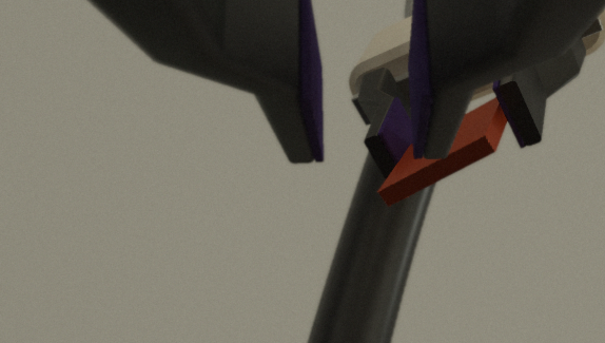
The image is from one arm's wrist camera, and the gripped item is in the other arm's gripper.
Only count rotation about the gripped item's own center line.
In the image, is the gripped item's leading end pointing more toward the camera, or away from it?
Toward

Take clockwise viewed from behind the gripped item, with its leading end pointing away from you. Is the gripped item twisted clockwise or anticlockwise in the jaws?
Clockwise

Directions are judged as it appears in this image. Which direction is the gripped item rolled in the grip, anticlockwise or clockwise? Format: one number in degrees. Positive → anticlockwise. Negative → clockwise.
8

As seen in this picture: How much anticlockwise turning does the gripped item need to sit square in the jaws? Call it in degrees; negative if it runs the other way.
-8
